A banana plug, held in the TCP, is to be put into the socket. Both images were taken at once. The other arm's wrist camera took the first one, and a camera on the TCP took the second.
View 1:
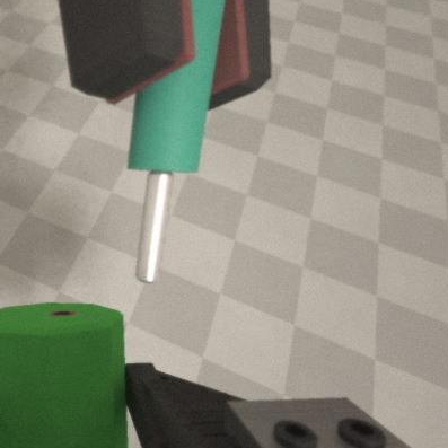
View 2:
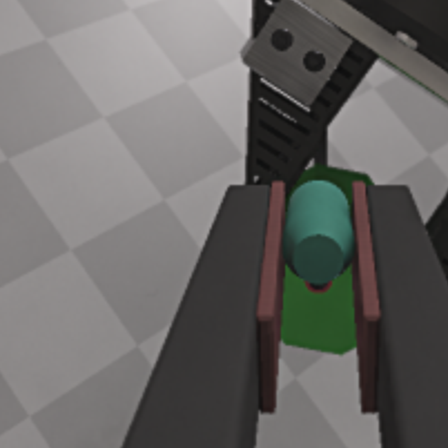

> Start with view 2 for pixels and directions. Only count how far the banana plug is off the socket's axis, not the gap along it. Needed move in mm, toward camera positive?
-24 mm

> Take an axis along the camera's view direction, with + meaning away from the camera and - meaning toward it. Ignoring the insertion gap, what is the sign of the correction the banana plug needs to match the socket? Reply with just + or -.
+

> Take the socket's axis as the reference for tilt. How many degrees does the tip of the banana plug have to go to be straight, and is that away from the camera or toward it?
13°, toward the camera
